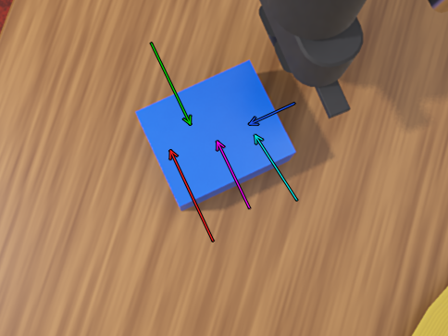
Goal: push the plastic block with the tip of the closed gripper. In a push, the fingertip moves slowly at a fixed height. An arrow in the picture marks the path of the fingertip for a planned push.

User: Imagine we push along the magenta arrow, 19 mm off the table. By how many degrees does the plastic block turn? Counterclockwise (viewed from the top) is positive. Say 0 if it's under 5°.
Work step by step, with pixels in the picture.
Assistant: The push goes from (249, 208) to (217, 141).
In the picture, it goes mostly up.
The center of mass is at (214, 137).
The push's line passes through the center of mass.
Pushing up, through the center of mass, slides it with almost no turn.
Answer: 0
